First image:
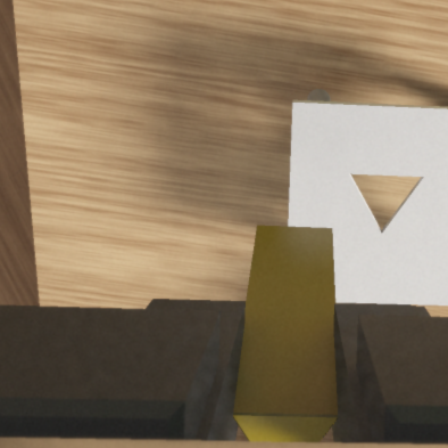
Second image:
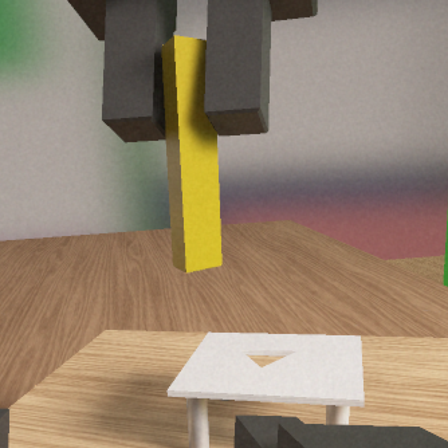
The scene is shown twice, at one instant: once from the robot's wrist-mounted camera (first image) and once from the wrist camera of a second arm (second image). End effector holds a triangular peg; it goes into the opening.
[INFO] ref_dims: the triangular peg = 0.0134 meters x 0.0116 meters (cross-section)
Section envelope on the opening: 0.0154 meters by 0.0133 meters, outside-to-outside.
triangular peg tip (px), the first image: (294, 245)
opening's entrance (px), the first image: (385, 195)
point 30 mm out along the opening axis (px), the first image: (398, 267)
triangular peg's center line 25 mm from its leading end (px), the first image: (290, 316)
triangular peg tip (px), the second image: (193, 268)
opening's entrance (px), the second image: (265, 355)
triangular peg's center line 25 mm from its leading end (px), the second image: (188, 169)
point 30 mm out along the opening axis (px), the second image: (263, 241)
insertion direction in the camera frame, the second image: [0.06, 0.96, 0.27]
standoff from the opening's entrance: 2.3 cm
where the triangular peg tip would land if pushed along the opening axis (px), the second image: (198, 353)
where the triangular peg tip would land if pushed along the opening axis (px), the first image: (296, 191)
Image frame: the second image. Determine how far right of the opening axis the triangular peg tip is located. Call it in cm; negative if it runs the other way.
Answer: -1.8
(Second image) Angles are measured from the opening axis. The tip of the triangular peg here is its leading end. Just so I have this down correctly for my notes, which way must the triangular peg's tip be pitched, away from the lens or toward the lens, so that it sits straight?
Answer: Away
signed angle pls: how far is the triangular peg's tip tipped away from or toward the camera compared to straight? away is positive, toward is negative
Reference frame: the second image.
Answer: -2°
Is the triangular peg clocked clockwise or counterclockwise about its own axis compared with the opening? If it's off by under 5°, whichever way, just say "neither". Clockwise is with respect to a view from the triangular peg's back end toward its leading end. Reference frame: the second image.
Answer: neither
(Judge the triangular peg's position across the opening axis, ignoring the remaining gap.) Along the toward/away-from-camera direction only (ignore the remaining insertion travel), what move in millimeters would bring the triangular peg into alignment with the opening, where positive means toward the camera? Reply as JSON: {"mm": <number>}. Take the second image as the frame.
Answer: {"mm": 4}
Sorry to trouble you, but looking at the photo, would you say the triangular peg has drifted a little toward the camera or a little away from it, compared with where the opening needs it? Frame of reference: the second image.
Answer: away
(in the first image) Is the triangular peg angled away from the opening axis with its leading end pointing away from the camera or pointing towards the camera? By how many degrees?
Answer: 2° away
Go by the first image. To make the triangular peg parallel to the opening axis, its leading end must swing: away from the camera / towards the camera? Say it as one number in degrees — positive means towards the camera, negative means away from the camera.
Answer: 2
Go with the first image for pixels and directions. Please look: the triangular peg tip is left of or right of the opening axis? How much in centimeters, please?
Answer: 1.8 cm left
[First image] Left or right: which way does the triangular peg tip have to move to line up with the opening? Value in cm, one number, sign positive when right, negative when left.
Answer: 1.8
